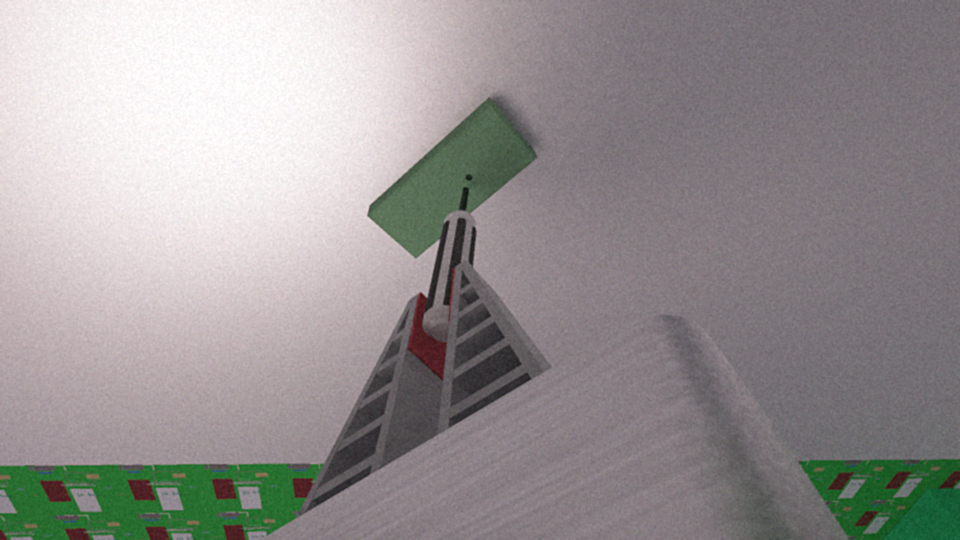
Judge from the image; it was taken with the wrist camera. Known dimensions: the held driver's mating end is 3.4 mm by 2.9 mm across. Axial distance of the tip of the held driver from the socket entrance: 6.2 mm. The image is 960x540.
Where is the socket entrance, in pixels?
(468, 177)

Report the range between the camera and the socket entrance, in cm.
24.8 cm

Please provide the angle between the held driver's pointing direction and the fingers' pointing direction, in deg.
5

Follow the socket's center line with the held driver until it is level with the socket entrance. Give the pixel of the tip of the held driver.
(464, 184)

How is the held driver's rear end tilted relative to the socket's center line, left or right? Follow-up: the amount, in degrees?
8 degrees left

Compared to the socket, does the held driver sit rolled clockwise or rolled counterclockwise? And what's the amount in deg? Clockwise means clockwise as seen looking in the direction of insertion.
Can't tell exactly from this view: probably between 20 degrees clockwise and 16 degrees counterclockwise. I'd look again from closer, or from another side.

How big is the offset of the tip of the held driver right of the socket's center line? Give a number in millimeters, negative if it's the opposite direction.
-2

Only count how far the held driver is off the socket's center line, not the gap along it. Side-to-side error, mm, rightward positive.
-2 mm

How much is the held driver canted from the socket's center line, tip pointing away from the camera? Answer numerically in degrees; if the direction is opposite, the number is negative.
-1

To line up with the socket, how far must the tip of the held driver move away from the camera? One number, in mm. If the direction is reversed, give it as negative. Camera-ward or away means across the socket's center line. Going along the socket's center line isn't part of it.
-3

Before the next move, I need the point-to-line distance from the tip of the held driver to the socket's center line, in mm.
4
